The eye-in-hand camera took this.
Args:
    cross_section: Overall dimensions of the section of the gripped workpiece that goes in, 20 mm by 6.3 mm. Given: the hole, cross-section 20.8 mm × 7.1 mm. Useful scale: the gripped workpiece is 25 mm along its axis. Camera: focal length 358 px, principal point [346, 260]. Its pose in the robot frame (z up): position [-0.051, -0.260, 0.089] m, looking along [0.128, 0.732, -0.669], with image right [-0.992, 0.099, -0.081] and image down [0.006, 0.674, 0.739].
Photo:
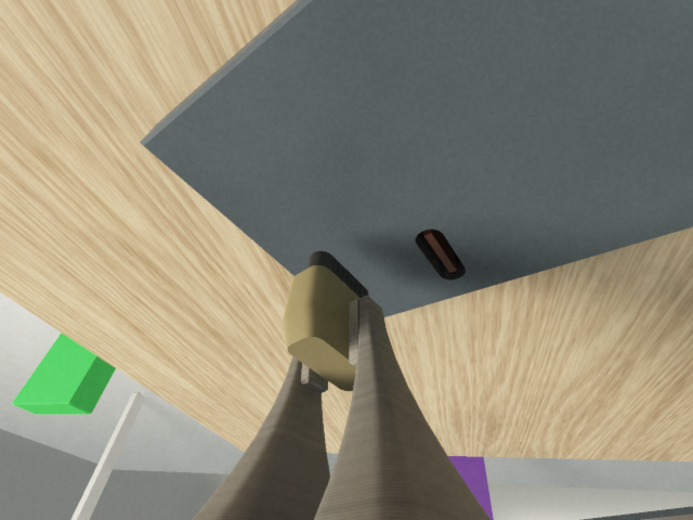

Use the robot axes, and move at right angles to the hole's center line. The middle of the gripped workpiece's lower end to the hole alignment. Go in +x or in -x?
-x

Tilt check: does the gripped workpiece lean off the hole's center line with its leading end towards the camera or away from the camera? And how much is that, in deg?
6.7° away

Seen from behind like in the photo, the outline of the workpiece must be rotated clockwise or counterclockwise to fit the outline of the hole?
clockwise

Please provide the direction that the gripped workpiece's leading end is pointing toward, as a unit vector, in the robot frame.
[0.04, 0.12, -0.99]

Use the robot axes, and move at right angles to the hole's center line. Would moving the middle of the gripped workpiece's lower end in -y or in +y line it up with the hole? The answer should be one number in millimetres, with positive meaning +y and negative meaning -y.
0.8

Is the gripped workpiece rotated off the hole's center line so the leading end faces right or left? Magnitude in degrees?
2.4° left

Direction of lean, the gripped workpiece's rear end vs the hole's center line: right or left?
right

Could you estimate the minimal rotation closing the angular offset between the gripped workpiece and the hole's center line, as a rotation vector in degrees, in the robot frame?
[-7, 2, 0]
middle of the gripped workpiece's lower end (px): [340, 277]
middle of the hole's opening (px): [441, 256]
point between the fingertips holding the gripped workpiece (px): [339, 317]
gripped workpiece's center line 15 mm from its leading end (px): [335, 324]
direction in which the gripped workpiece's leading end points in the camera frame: [0.05, -0.65, 0.75]
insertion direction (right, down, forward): [0.08, -0.74, 0.67]

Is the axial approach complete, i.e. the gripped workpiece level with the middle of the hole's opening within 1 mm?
no
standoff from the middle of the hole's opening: 7.6 mm
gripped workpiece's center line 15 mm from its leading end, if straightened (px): [333, 329]
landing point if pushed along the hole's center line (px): [342, 254]
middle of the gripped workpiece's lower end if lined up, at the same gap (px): [444, 279]
